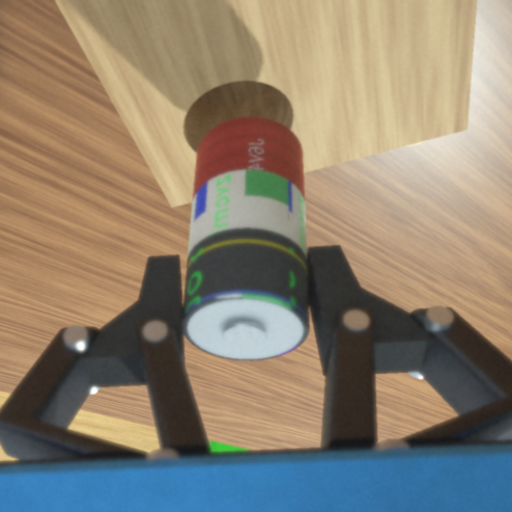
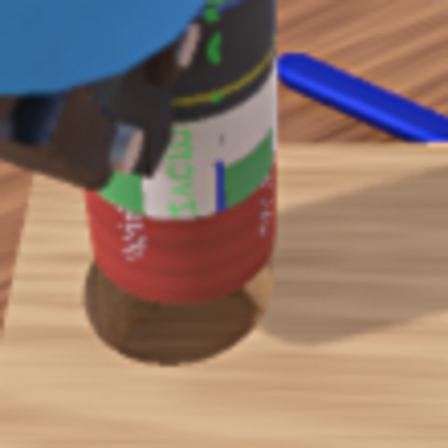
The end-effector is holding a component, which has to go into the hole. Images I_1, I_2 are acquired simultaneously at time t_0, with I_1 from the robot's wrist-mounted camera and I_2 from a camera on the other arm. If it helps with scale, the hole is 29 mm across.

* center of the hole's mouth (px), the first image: [238, 124]
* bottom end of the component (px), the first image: [249, 157]
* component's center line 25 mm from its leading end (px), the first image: [247, 236]
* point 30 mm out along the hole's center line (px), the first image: [250, 215]
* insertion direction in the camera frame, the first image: [-0.04, -0.87, 0.49]
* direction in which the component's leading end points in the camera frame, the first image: [0.09, -0.84, 0.54]
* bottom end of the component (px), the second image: [183, 235]
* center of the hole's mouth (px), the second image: [178, 284]
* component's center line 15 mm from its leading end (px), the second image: [178, 159]
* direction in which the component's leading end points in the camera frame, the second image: [-0.05, 0.62, 0.78]
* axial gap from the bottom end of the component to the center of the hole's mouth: 15 mm
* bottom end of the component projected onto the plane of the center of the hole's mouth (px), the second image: [199, 296]
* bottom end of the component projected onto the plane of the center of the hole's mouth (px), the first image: [242, 113]
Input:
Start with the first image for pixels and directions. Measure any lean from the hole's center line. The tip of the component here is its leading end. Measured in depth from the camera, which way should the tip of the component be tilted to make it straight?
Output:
Toward the camera
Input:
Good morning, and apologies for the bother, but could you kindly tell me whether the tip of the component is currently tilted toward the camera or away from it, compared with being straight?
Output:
Away
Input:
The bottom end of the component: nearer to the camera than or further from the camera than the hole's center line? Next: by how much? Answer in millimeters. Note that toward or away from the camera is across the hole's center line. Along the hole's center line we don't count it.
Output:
4 mm nearer
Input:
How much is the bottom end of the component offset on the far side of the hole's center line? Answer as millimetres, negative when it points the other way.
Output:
-4
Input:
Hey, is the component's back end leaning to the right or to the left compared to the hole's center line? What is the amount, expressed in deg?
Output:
7 degrees left
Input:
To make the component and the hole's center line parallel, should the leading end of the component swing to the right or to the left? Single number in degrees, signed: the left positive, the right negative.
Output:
7
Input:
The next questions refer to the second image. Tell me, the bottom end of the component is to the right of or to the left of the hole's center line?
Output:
right
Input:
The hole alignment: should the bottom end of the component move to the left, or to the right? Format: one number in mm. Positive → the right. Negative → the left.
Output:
-3
